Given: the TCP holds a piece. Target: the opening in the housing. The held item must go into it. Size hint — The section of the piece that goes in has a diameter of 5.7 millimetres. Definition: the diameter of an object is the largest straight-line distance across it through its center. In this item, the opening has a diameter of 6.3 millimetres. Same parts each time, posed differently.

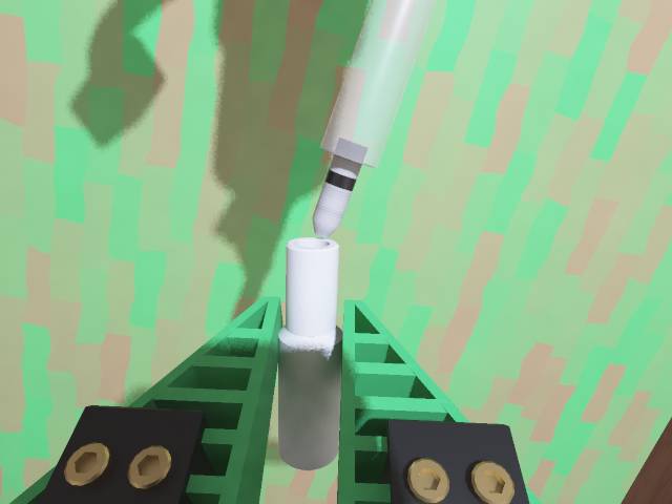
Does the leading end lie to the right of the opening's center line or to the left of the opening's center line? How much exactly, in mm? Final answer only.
right, 1.7 mm

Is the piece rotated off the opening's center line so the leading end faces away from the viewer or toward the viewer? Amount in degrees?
0°

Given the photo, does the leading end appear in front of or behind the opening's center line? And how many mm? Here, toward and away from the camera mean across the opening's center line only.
behind, 4.2 mm

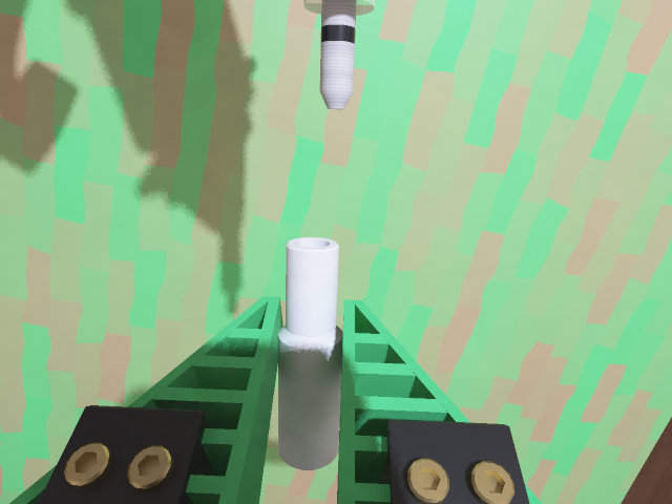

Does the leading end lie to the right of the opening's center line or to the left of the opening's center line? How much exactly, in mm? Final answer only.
right, 3.6 mm

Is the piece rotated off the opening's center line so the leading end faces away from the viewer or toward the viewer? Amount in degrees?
0°

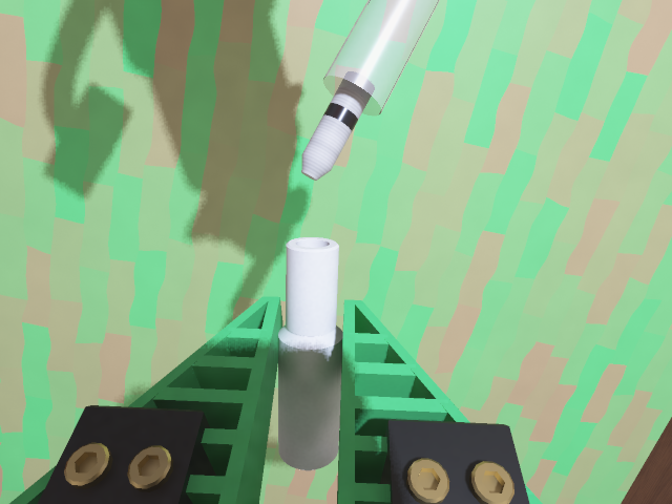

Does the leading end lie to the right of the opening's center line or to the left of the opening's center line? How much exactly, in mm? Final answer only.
left, 0.9 mm

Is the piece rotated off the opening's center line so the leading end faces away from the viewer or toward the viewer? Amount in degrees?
toward, 15°

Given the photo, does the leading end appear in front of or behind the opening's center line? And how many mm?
in front, 3.1 mm

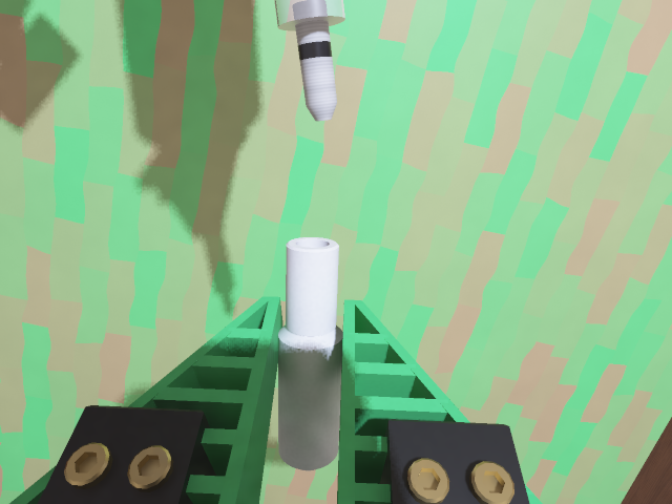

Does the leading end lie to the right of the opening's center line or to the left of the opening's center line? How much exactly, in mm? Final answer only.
right, 1.5 mm

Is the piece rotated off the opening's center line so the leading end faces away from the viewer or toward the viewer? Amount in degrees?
away, 3°

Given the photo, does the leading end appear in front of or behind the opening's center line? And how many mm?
behind, 3.3 mm

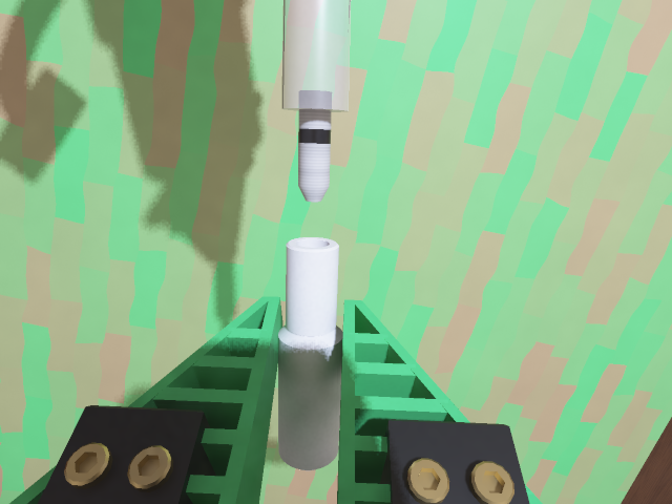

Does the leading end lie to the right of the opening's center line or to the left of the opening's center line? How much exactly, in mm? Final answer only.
0.0 mm

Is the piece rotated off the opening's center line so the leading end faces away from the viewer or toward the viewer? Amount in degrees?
0°

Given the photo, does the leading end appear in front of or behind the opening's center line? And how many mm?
0.0 mm

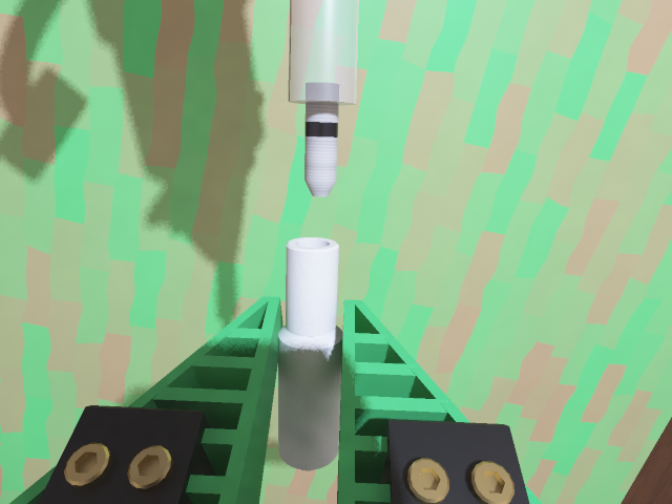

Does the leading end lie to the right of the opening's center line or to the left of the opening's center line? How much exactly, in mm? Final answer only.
right, 1.2 mm

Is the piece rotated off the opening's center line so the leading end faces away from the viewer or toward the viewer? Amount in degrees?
0°

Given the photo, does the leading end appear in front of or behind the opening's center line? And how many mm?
in front, 1.3 mm
